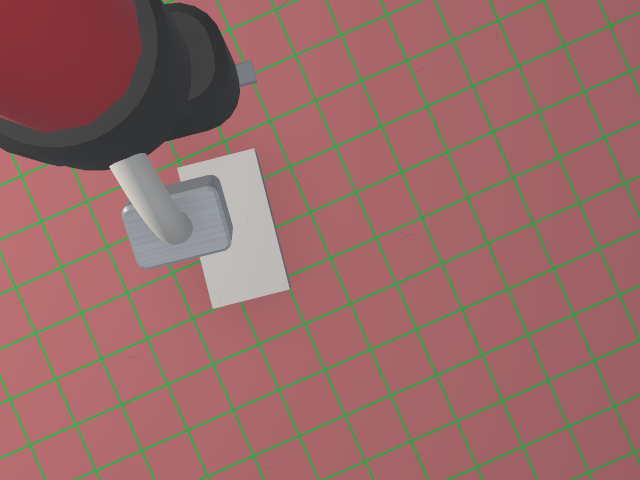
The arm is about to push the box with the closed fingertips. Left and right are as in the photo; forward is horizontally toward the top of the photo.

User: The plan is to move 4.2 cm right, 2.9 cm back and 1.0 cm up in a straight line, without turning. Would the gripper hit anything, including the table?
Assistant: Yes
